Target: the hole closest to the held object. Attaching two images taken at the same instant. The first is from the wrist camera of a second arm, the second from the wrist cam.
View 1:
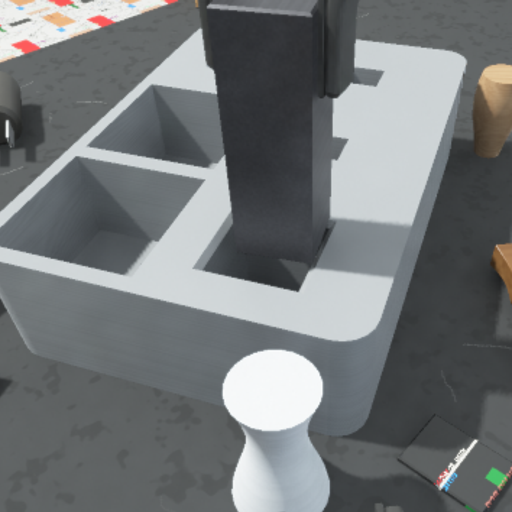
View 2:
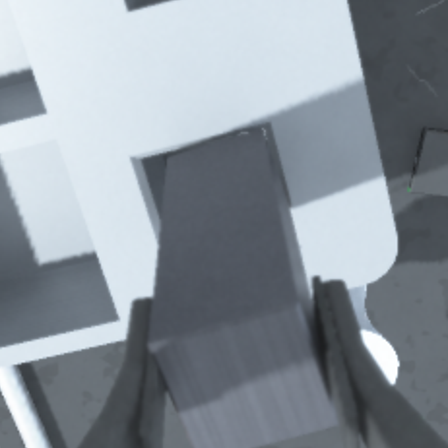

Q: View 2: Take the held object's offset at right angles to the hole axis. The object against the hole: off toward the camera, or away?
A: toward the camera
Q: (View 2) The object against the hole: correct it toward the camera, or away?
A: away
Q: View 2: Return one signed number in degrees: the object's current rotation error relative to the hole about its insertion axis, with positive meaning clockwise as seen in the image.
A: -3.9
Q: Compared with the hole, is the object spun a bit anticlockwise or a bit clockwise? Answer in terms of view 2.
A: anticlockwise
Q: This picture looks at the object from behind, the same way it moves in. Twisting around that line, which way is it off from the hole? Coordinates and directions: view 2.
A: Counterclockwise.
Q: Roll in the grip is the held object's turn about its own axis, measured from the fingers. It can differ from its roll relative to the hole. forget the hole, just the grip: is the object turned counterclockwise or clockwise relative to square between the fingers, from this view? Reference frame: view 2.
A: counterclockwise
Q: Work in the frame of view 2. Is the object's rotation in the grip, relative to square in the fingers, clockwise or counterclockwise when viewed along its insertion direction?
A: Counterclockwise
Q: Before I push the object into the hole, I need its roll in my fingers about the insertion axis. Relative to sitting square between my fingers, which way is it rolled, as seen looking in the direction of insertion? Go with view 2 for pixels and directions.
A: Counterclockwise
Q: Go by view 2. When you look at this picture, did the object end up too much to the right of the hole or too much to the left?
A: right
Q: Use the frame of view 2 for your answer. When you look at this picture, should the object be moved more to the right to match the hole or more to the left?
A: left
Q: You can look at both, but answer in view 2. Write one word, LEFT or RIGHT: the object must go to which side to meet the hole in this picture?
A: LEFT
